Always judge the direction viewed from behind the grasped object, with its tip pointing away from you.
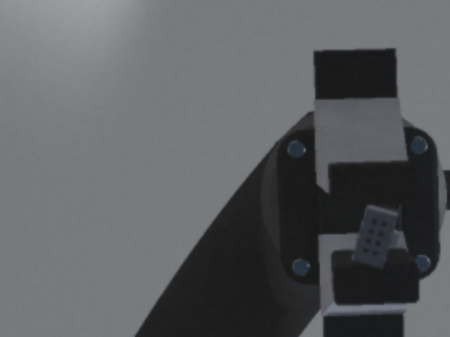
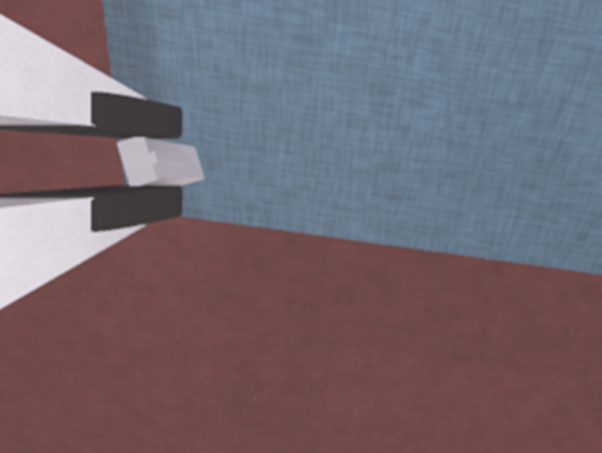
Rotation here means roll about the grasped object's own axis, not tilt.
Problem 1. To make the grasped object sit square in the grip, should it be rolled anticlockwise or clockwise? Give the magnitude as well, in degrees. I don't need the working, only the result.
clockwise, 18°
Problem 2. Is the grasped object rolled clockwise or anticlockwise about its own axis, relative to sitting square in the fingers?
anticlockwise
